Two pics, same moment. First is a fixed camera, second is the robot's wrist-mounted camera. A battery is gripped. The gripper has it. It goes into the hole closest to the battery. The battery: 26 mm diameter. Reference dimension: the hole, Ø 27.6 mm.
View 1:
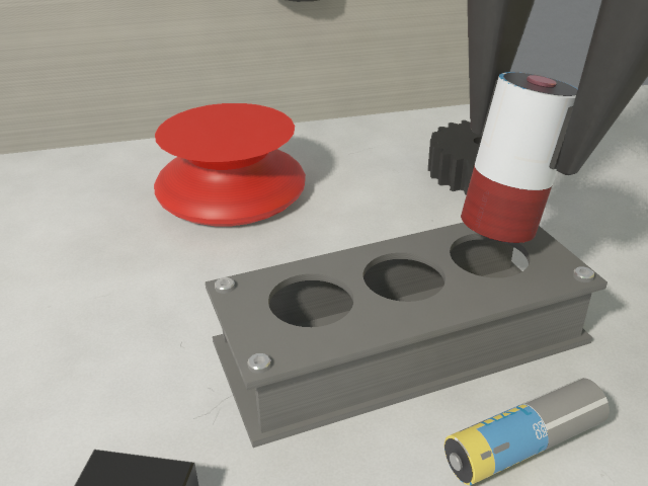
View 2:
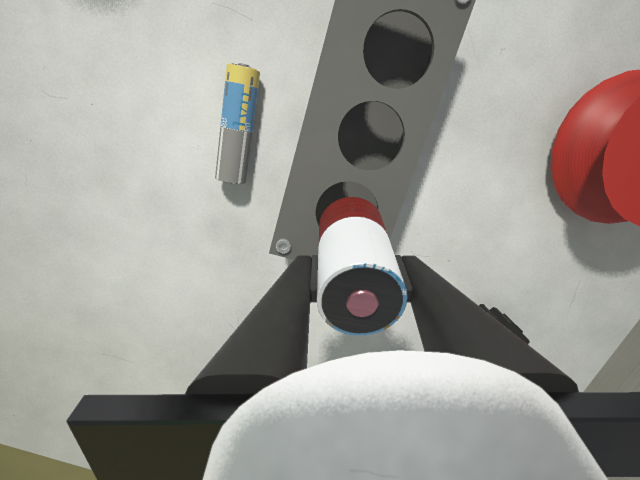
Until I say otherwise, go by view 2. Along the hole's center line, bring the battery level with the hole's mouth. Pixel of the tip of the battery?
[348, 220]
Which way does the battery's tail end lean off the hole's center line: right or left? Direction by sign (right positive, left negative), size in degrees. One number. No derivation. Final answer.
-1
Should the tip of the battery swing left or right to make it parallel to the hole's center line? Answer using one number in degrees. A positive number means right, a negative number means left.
-1
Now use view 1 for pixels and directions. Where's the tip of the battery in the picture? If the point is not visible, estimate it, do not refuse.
[497, 225]
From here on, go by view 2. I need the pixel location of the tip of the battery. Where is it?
[350, 226]
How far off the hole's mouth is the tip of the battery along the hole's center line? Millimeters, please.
10.6 mm
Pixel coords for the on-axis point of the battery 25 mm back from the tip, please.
[355, 257]
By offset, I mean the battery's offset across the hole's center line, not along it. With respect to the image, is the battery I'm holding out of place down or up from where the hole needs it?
down
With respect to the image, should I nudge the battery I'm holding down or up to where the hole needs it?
up
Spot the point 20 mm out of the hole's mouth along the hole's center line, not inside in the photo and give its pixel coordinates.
[351, 224]
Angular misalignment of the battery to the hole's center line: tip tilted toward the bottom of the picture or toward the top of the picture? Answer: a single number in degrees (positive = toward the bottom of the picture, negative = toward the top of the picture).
-11
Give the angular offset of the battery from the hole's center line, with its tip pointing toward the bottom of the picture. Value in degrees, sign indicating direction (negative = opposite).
-11
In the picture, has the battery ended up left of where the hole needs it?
No
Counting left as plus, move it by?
0.7 mm
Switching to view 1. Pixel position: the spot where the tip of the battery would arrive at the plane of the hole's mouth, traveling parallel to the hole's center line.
[493, 250]
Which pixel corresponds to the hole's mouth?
[489, 254]
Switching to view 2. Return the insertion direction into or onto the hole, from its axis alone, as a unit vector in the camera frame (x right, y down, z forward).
[-0.03, -0.29, 0.96]
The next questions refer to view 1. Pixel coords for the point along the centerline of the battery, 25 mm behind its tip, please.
[518, 158]
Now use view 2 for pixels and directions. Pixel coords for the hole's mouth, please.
[347, 213]
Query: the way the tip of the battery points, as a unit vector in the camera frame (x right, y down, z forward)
[-0.01, -0.47, 0.88]
